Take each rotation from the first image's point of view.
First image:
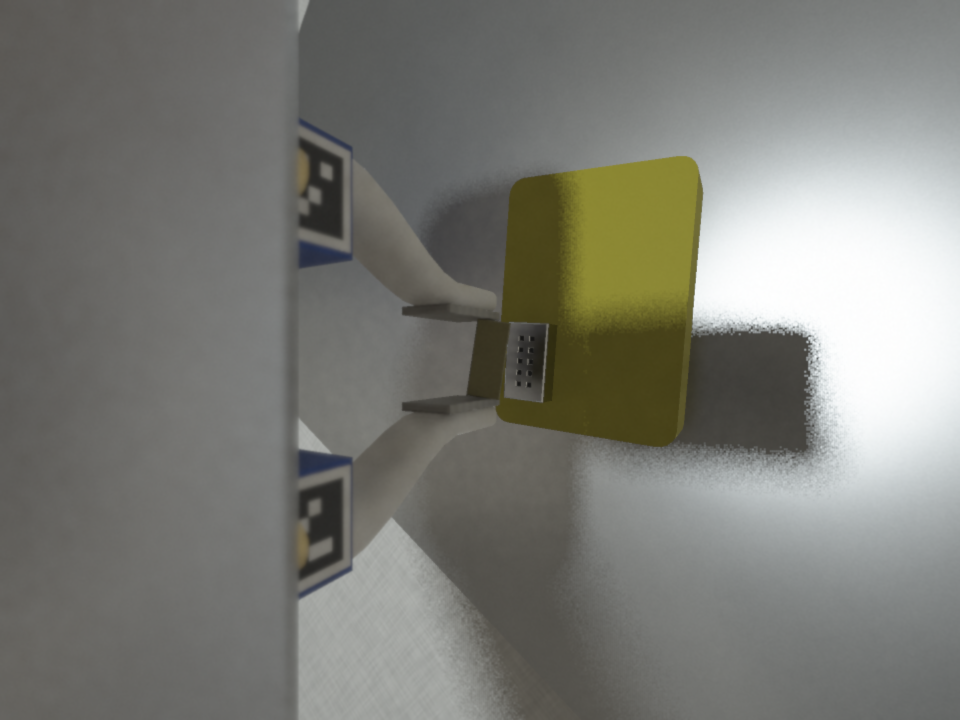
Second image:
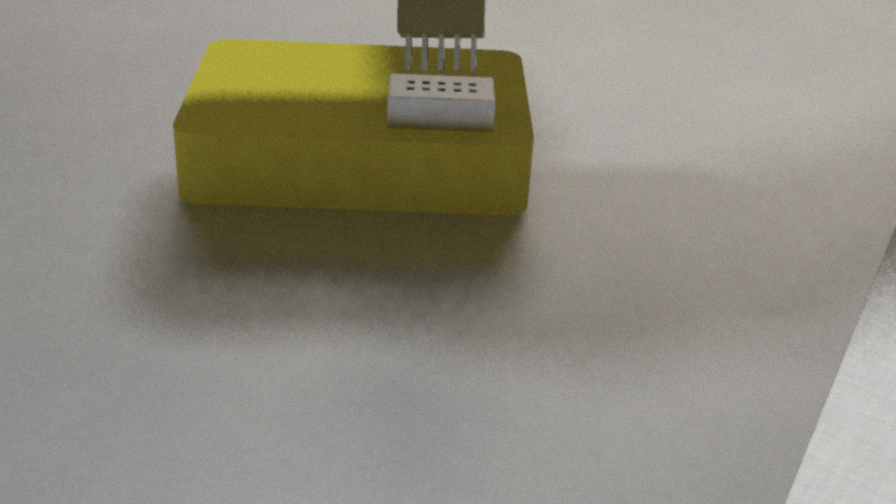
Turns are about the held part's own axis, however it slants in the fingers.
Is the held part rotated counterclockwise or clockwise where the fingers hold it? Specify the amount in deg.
Clockwise, 9°
